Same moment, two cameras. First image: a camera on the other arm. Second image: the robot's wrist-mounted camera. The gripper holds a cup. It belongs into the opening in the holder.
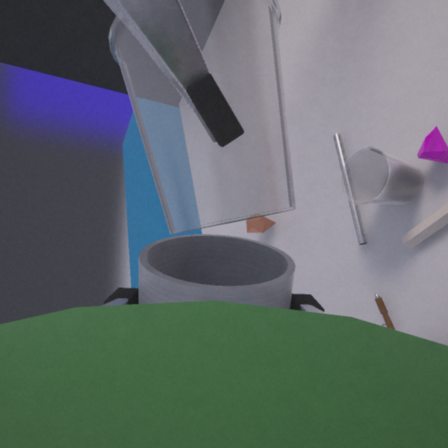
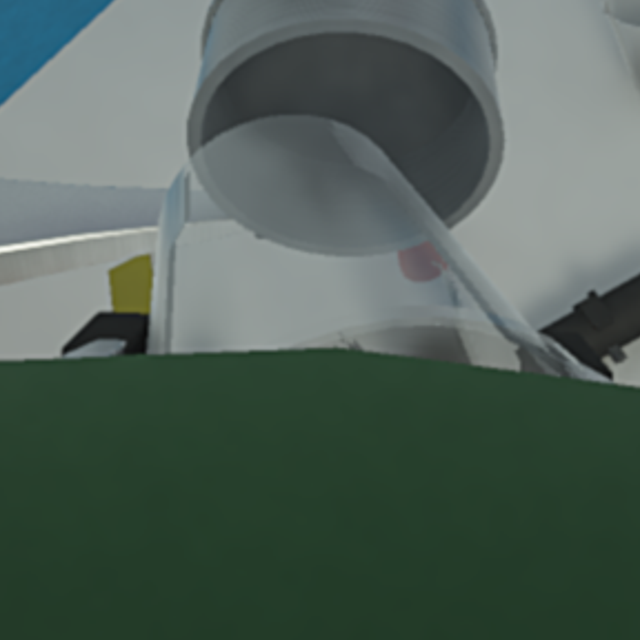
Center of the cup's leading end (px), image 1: x=232, y=221
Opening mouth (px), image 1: x=217, y=256
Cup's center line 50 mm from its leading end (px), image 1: x=204, y=78
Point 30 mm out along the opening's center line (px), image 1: x=223, y=178
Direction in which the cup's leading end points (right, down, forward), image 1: [0.20, 0.98, 0.02]
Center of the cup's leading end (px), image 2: x=284, y=226
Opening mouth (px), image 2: x=344, y=151
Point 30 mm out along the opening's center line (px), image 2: x=339, y=274
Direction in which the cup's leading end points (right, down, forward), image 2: [-0.21, -0.44, 0.87]
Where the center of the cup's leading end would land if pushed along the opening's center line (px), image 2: x=291, y=163
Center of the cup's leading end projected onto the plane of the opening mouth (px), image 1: x=229, y=266
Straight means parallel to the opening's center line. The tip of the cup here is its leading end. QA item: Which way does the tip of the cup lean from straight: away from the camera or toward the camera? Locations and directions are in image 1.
The tip leans 13° toward the camera.
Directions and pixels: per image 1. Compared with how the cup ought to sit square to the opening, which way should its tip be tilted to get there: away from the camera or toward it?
Away from the camera
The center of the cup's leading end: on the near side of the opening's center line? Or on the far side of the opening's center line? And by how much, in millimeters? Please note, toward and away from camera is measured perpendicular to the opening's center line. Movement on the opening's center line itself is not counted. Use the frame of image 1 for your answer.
Near side, 10 mm
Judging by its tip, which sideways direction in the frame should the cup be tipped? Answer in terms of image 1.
Left
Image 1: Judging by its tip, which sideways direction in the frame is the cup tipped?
Right
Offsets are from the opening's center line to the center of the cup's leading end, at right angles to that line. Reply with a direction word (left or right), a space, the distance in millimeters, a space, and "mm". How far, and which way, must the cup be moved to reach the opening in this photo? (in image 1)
left 5 mm
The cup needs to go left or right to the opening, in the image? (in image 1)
Left
